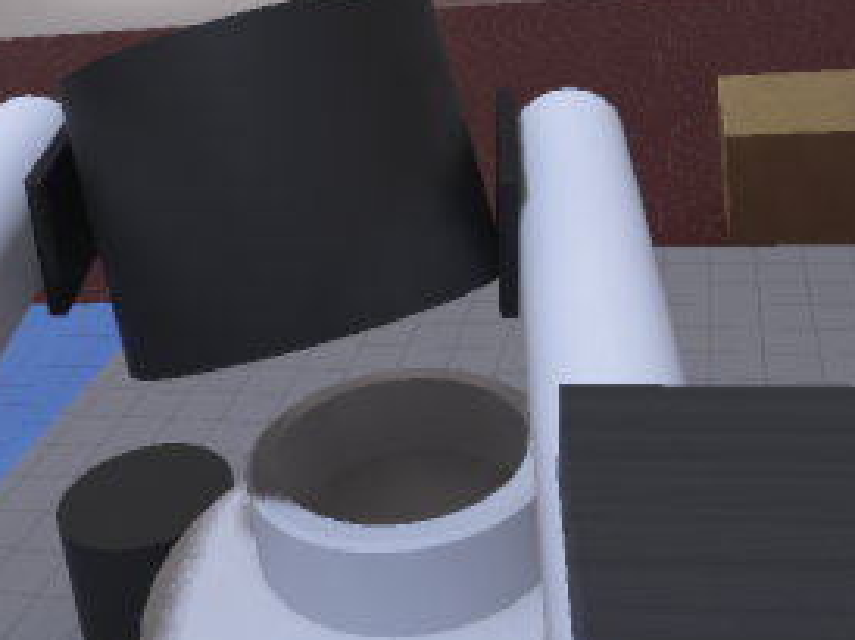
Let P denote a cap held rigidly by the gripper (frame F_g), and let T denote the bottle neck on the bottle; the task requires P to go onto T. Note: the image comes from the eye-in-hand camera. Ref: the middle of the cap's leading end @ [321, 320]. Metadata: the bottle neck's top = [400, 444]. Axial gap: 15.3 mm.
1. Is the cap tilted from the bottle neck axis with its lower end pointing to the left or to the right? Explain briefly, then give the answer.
Lower end at [321, 320]
20 mm back along its center line: [267, 118]
If it were straight, that would be at [292, 122]
The difference has a component of 26.9 px to the left
At about 10.62 px/mm, that's 26.9 / 10.62 = 2.5 mm
Its back end leans asin(2.5 / 20) = 7° that way, so its lower end points to the right
Answer: right
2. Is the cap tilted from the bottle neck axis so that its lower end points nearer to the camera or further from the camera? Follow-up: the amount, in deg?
nearer, 20 degrees
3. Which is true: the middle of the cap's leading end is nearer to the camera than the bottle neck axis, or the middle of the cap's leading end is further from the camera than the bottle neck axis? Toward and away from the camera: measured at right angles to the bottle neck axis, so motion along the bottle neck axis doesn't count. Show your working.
Lower end at [321, 320], bottle neck at [400, 444]
Gap along the axis ≈ 15.3 mm
Pushed straight on, it lands at [341, 460]
Its miss has a component of 6.5 px nearer to the camera
Scale that way ≈ 5.61 px/mm
Offset = 6.5 / 5.61 = 1.2 mm
Answer: nearer
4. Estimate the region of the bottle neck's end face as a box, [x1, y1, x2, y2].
[251, 368, 550, 541]
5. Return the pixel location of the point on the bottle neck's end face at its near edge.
[417, 538]
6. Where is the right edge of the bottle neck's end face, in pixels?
[548, 421]
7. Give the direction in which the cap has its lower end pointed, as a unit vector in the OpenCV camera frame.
[0.27, 0.96, -0.08]
